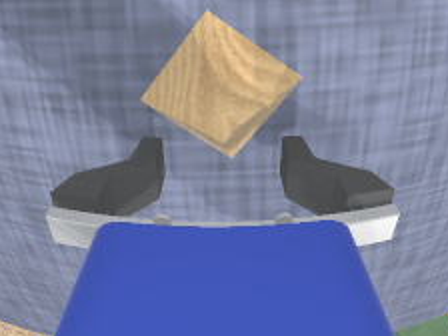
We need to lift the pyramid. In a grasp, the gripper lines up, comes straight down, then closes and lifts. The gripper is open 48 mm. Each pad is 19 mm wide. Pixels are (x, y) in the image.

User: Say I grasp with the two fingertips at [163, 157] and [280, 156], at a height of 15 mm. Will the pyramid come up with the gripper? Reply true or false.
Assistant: false
